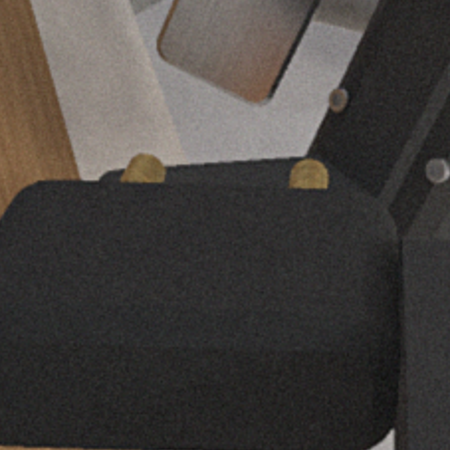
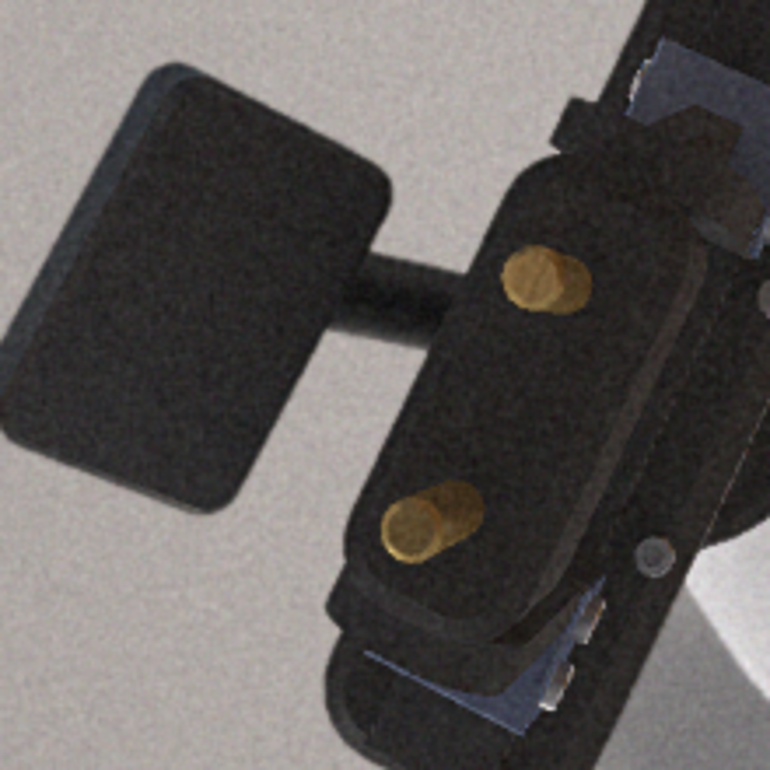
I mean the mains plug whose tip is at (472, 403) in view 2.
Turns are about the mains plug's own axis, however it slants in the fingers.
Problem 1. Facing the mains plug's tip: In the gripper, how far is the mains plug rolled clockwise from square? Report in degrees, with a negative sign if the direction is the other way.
0.0
